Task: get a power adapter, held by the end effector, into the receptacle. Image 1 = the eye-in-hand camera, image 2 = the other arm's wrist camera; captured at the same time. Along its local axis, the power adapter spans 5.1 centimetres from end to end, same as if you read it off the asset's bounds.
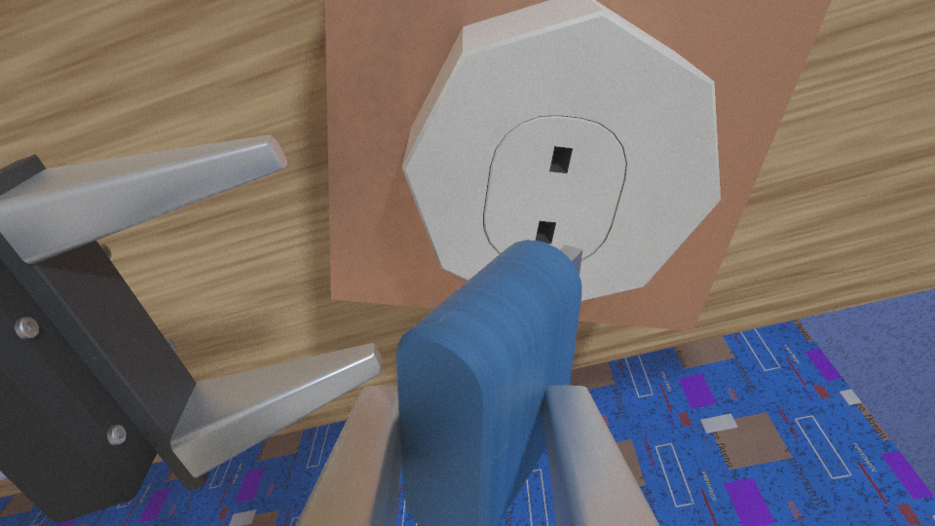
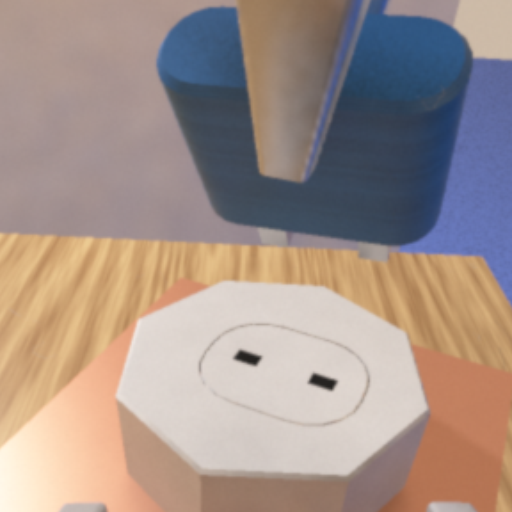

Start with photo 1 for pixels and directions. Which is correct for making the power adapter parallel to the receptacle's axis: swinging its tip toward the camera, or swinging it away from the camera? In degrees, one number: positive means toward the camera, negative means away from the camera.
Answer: +14

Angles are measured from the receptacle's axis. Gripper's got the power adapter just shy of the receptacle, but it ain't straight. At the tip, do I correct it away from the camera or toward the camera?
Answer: Toward

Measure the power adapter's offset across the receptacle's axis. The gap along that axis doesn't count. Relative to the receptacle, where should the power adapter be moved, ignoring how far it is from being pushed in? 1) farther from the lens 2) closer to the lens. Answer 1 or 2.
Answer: 2

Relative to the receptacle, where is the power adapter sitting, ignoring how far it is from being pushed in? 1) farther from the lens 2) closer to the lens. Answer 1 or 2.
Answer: 1

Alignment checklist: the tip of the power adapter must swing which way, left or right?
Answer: left

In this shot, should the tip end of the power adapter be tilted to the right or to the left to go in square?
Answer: It should be tilted to the left.

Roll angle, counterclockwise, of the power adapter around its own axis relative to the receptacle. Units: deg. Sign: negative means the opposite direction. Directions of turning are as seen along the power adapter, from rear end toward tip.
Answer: +6
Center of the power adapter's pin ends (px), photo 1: [567, 302]
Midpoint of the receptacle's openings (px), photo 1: [552, 197]
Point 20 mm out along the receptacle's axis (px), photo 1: [563, 234]
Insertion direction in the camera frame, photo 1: [0.00, -0.54, 0.84]
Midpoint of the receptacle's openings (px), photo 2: [284, 369]
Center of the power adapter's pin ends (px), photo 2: [325, 246]
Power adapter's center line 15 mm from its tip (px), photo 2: [321, 205]
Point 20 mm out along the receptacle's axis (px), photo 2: [291, 308]
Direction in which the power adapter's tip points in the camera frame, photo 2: [0.16, 0.32, 0.93]
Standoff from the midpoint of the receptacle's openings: 39 mm
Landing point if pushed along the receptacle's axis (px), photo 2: [306, 377]
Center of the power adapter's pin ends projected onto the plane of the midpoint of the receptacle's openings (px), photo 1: [546, 218]
